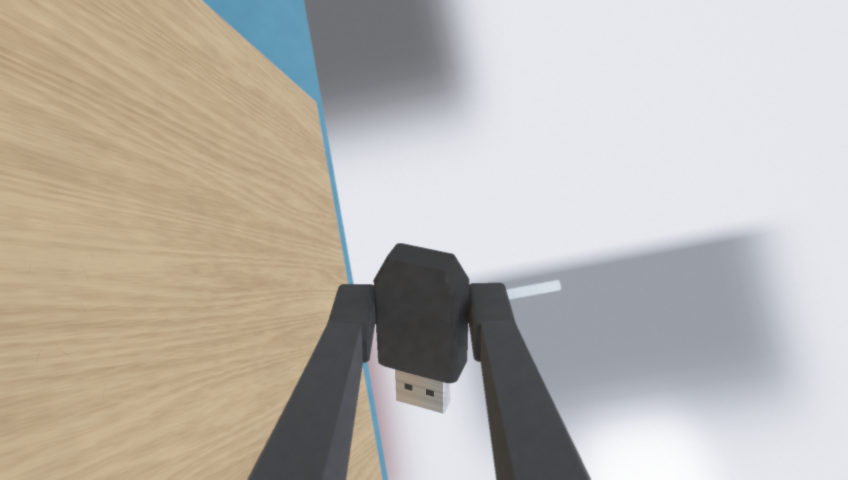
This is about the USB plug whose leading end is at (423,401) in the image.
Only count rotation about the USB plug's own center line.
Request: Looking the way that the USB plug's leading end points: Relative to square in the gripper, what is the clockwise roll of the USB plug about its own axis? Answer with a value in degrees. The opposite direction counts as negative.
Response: 22
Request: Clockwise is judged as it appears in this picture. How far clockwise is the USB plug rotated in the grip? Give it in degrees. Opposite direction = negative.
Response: 22
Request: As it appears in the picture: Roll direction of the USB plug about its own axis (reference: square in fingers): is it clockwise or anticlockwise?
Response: Clockwise
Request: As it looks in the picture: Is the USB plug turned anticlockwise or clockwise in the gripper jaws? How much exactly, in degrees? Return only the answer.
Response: Clockwise, 22 degrees
